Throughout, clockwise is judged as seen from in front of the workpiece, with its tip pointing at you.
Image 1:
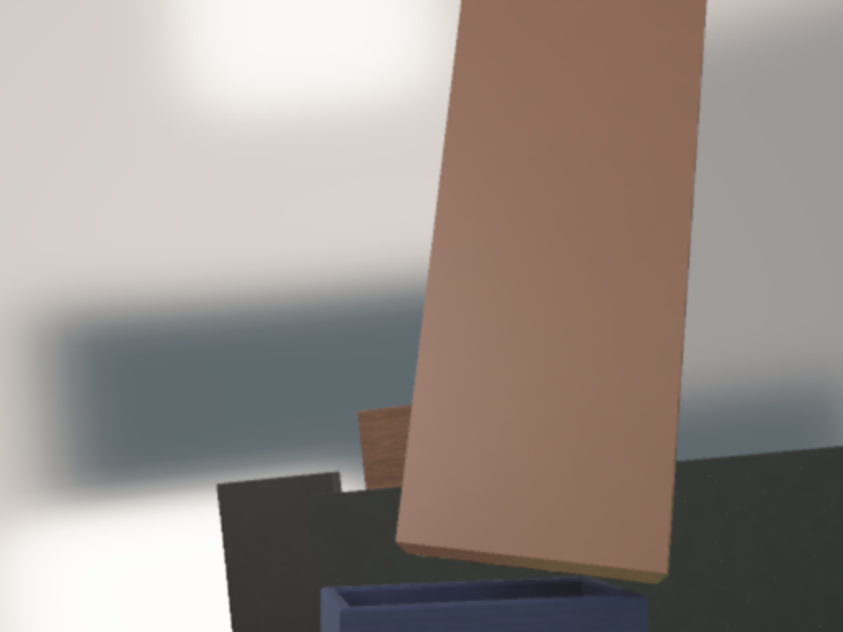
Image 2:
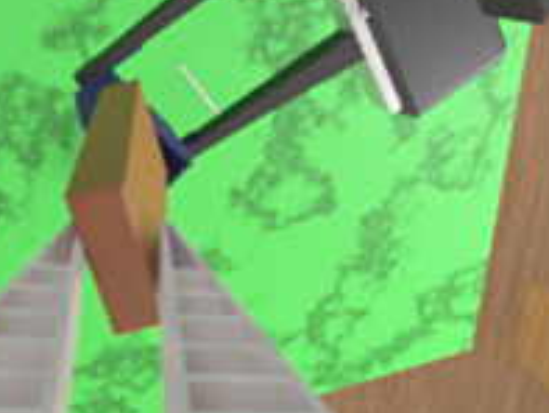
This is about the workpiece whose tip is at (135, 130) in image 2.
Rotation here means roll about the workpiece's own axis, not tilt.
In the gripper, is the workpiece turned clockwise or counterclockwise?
Clockwise

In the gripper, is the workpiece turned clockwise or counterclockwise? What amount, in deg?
19.0° clockwise
